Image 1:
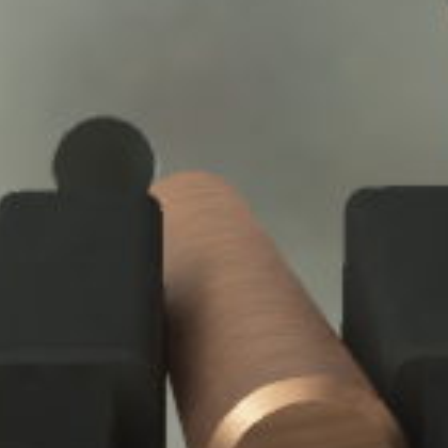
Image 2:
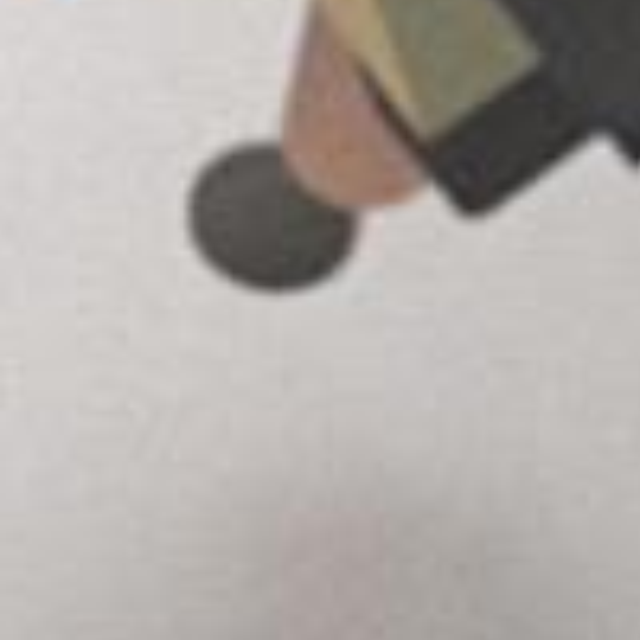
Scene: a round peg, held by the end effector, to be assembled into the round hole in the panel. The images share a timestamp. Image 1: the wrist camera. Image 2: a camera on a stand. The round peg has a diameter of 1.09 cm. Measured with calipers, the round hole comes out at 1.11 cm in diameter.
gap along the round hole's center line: 25.1 mm
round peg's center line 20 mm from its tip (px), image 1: (218, 288)
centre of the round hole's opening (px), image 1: (104, 168)

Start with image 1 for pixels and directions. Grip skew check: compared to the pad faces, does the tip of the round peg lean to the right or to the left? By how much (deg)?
left, 6°
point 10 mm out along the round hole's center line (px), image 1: (101, 186)
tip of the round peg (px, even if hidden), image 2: (363, 137)
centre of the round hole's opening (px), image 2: (274, 215)
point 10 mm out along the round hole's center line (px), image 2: (285, 143)

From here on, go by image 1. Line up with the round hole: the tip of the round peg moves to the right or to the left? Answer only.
left
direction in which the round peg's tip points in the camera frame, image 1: [-0.13, -0.09, 0.99]

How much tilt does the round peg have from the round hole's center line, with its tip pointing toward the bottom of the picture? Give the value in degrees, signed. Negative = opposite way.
0
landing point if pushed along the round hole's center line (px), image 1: (182, 177)
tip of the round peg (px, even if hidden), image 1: (191, 228)
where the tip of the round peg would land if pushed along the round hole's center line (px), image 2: (332, 320)

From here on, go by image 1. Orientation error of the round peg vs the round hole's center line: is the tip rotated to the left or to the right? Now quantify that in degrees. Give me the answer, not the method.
left, 4°
